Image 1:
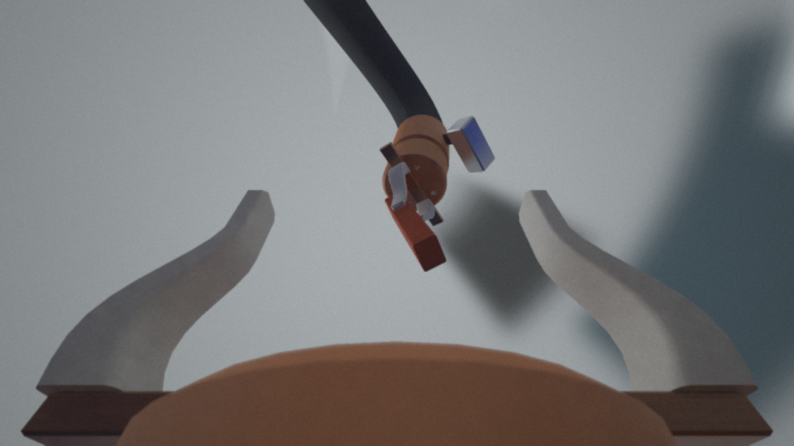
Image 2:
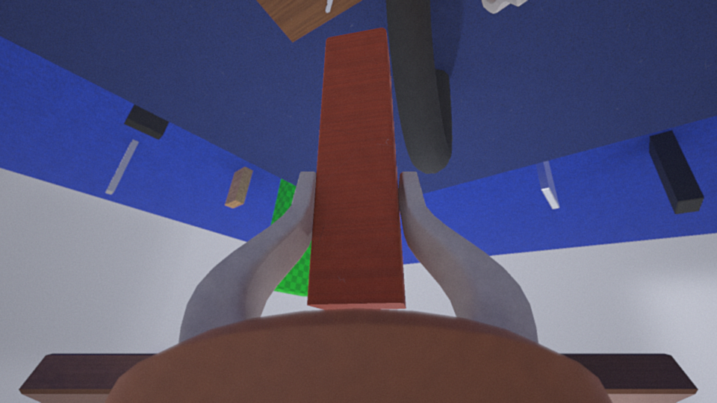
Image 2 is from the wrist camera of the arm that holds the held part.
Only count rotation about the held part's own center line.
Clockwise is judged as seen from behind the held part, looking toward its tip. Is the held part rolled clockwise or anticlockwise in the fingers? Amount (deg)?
11 deg anticlockwise

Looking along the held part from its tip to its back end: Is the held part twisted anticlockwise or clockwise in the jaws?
clockwise

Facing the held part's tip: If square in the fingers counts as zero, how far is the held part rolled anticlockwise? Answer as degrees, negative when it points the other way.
-11
